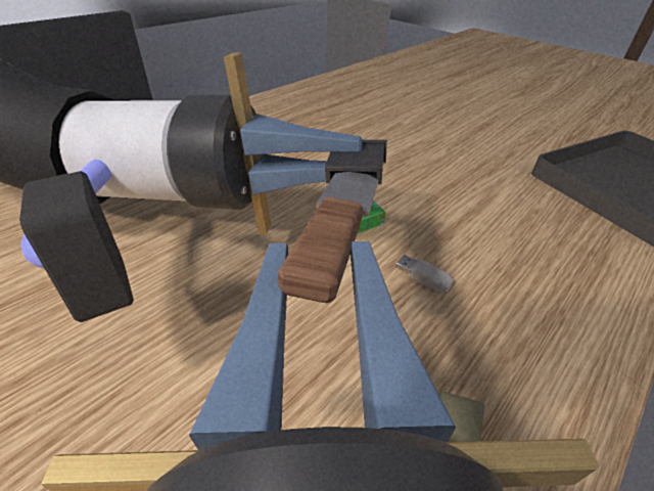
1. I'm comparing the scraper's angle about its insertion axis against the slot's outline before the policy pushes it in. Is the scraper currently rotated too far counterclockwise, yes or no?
No.
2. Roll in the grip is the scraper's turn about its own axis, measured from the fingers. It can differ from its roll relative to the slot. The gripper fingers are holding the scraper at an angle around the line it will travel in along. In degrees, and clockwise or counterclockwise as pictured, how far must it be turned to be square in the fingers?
6 degrees, counterclockwise
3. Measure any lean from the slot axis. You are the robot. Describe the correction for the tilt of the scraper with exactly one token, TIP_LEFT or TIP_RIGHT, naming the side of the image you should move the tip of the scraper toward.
TIP_LEFT
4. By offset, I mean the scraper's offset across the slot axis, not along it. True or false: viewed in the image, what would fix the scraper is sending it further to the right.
False
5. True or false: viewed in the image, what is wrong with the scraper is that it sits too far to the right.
True
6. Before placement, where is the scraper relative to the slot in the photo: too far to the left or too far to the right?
It's too far to the right.
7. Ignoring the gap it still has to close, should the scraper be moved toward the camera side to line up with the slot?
No
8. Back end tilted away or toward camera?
toward
